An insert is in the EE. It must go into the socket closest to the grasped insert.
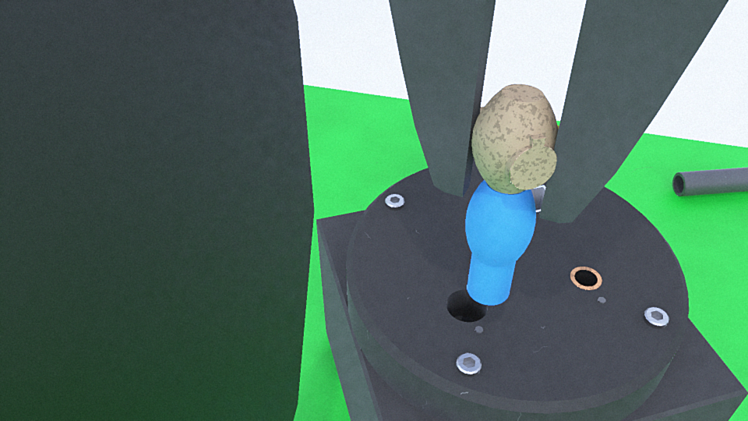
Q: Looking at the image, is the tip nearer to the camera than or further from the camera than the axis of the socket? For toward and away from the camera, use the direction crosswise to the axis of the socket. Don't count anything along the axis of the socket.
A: nearer
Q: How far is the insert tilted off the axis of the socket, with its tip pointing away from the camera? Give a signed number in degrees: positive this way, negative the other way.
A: -6.9
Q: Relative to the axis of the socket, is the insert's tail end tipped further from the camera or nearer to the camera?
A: further
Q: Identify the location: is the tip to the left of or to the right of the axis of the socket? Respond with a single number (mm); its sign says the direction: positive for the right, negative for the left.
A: 4.6
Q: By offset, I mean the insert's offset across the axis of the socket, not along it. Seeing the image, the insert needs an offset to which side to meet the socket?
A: The left
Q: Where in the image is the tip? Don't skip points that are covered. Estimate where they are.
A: (487, 291)
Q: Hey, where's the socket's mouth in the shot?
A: (466, 305)
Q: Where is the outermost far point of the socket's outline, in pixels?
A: (469, 290)
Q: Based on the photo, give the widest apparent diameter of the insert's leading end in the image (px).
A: 40 px
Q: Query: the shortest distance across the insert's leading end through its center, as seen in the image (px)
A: 27 px
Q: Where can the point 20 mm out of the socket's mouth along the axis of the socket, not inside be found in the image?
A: (474, 253)
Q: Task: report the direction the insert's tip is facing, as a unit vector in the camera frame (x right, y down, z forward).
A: [-0.02, 0.81, 0.59]
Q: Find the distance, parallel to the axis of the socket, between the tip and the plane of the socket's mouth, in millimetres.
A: 10.5 mm
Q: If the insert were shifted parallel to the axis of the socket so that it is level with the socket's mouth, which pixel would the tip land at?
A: (483, 317)
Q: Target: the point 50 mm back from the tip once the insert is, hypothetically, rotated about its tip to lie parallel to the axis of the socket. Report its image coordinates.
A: (517, 126)
